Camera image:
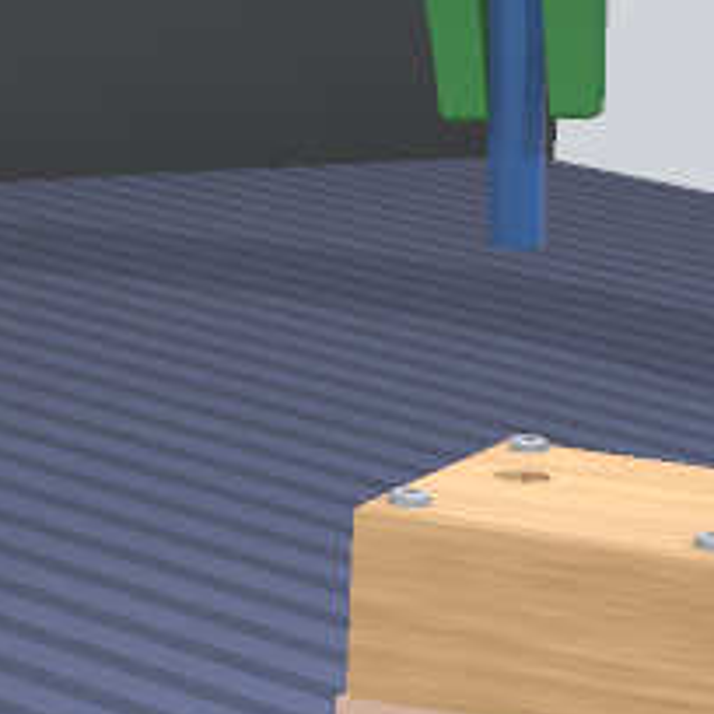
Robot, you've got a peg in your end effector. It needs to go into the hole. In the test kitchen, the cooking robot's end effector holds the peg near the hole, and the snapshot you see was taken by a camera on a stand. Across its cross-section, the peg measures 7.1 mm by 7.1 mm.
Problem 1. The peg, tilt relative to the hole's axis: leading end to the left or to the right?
right

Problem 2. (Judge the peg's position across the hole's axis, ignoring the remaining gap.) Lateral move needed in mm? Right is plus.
2.5 mm

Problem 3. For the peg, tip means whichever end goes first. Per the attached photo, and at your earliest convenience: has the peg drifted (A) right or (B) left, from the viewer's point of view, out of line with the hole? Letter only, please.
B

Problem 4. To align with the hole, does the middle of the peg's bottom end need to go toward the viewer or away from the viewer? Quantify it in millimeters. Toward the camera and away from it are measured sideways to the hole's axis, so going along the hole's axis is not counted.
Unclear from this view: somewhere between 2.0 mm toward and 8.0 mm away. I'd look again from closer, or from another side.
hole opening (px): [522, 476]
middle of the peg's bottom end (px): [515, 242]
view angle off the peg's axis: 76°
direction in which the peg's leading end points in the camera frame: [-0.07, 0.92, 0.38]
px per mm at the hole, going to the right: 7.3
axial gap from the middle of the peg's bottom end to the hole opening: 31.9 mm
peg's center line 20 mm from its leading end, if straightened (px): [523, 94]
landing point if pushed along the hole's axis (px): [504, 473]
